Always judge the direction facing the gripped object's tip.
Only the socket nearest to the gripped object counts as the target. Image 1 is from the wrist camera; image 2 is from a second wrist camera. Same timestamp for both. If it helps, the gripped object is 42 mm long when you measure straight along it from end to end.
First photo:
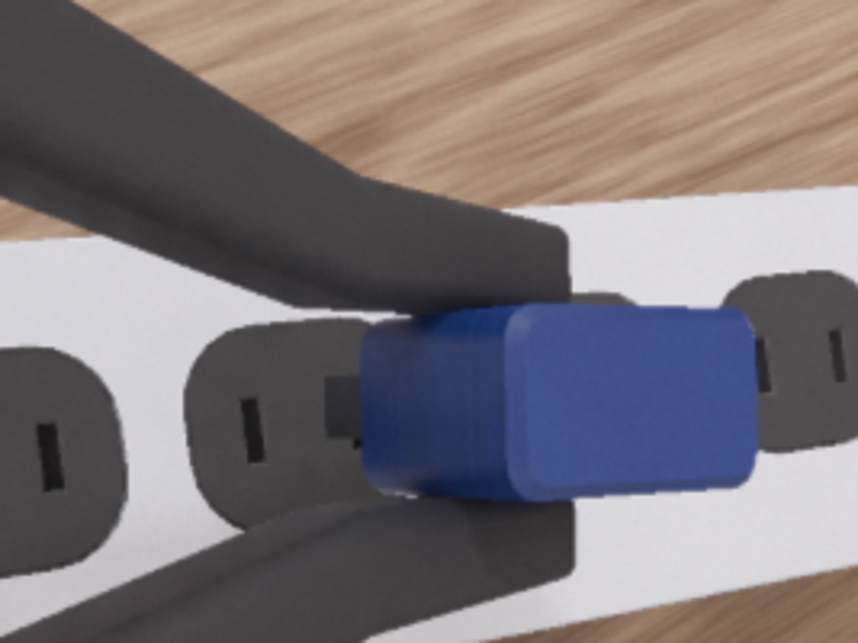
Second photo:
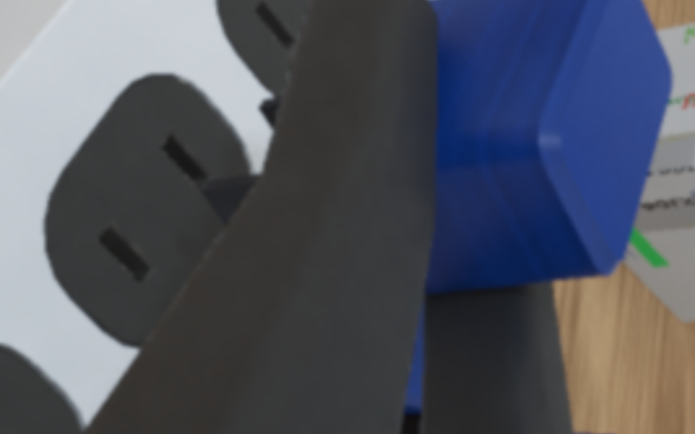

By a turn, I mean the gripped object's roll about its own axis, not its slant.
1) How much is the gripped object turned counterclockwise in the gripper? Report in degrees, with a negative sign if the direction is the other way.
0

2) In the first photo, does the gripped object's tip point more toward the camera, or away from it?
Away
